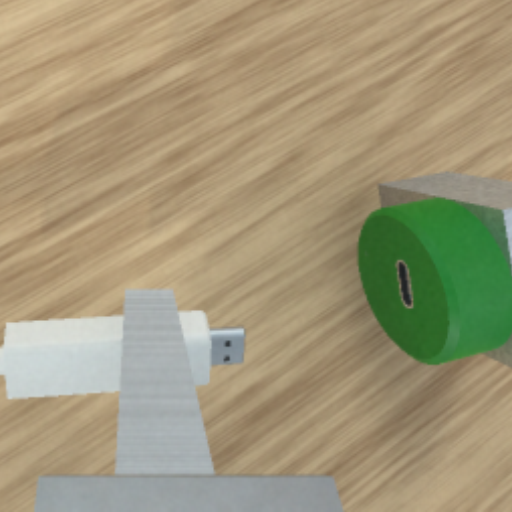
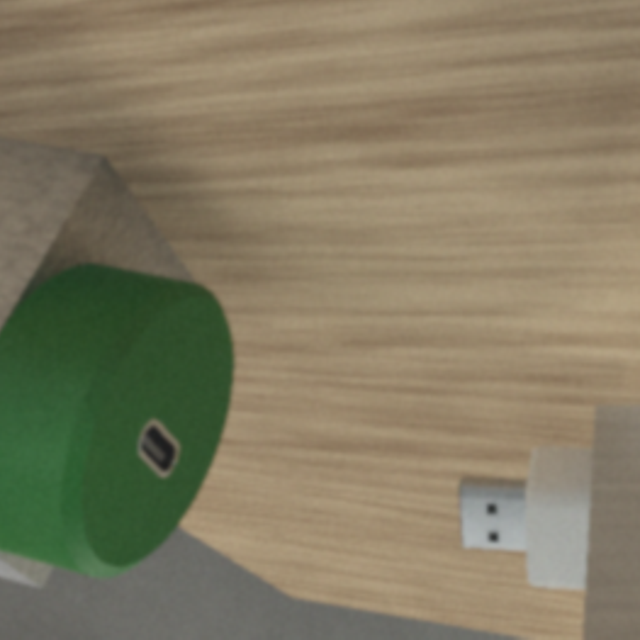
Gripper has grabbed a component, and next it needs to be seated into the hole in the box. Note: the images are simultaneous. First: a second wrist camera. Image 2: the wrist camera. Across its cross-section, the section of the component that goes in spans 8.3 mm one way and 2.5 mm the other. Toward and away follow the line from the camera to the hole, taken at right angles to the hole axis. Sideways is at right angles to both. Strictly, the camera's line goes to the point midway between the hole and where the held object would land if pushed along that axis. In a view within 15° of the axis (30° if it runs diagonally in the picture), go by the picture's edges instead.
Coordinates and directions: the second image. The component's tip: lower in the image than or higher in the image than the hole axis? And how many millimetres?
Higher, 0.9 mm
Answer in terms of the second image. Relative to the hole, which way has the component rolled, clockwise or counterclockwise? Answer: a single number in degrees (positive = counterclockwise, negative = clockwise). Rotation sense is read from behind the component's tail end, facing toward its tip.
-26
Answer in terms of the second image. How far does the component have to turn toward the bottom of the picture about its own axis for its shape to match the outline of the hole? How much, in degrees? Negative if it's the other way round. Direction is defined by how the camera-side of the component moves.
+26
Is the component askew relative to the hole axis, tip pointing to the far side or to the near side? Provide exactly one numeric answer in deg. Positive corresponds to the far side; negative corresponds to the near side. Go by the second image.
-7
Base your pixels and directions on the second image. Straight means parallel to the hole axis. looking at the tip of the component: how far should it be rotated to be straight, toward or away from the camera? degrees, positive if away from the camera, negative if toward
+7°
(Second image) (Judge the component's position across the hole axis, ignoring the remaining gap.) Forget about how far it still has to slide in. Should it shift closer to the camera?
No
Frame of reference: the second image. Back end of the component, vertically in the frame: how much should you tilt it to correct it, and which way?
9°, down
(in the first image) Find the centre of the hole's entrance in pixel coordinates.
[404, 283]
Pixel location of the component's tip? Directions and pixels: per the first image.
[243, 344]
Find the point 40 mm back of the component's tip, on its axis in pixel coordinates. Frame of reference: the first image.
[31, 358]
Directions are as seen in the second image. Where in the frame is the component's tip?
[461, 511]
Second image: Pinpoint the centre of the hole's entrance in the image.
[158, 448]
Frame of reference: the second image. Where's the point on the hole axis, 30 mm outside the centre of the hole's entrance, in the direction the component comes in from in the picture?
[408, 509]
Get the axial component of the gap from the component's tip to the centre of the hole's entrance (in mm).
36.9 mm
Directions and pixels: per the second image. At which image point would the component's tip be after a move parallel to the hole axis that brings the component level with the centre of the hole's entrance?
[143, 435]
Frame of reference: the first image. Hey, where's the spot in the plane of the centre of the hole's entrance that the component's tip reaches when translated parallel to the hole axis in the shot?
[408, 305]
